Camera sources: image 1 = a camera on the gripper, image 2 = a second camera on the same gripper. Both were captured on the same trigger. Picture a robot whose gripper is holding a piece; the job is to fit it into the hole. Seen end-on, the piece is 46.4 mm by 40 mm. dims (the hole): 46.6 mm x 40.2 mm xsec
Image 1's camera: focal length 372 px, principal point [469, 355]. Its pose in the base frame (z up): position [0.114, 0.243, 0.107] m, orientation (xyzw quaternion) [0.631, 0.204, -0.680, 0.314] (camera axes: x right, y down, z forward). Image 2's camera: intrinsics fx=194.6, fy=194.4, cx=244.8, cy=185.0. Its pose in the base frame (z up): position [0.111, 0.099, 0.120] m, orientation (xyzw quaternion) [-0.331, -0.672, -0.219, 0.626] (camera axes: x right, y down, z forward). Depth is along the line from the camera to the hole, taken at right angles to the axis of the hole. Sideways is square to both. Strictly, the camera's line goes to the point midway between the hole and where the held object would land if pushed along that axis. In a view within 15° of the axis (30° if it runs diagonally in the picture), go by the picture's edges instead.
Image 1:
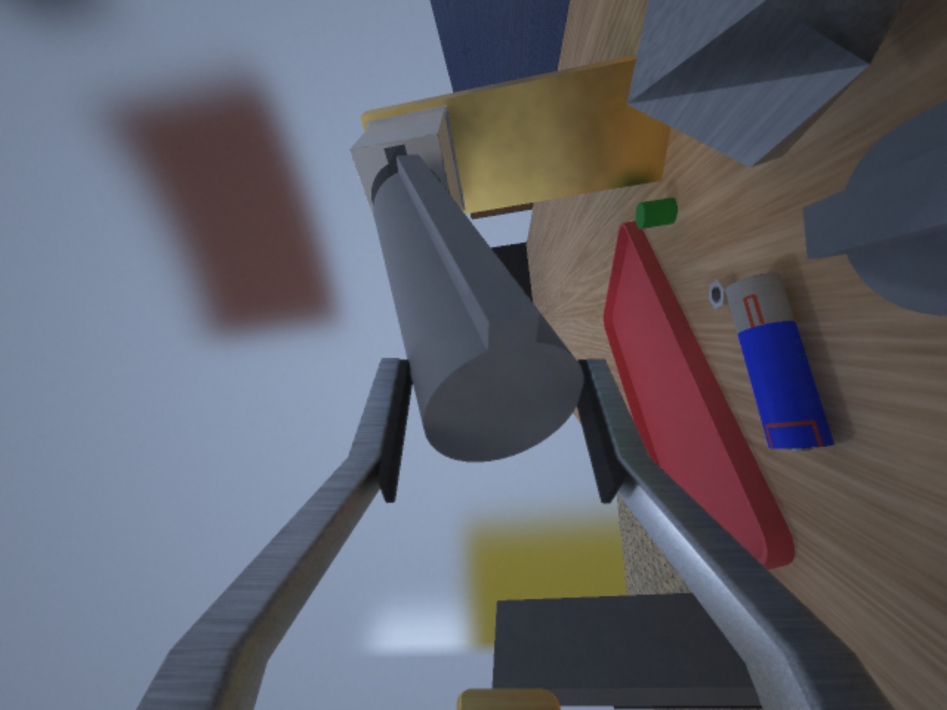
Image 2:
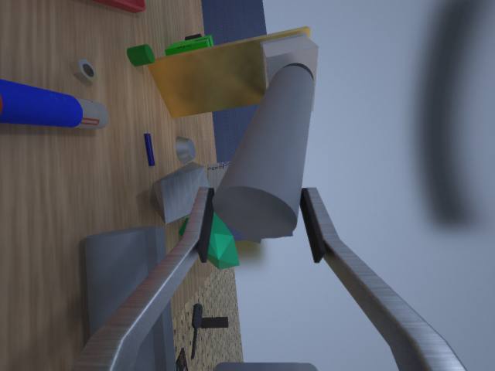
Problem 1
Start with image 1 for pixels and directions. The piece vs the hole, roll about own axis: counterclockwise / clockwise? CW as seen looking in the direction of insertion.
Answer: Clockwise

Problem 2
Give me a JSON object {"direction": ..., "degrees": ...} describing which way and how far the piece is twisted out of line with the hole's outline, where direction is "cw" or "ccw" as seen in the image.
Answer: {"direction": "cw", "degrees": 10}

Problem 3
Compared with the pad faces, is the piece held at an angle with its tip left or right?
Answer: Left

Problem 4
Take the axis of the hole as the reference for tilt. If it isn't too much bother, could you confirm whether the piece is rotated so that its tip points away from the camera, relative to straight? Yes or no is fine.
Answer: Yes

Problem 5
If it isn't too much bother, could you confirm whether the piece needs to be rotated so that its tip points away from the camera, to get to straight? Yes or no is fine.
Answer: No

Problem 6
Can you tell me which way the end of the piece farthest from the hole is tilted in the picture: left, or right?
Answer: Right

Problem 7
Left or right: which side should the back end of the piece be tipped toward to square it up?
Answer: Left
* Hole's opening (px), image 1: [409, 200]
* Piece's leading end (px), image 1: [413, 212]
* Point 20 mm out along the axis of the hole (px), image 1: [404, 216]
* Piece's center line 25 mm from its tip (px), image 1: [421, 230]
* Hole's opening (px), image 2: [292, 87]
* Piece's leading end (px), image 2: [290, 90]
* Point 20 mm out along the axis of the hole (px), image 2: [296, 95]
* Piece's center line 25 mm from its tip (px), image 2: [287, 102]
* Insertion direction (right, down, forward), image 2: [0.00, -0.72, 0.70]
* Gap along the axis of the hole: 11.9 mm
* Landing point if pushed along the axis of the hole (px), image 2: [288, 85]
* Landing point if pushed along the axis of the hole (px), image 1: [415, 203]
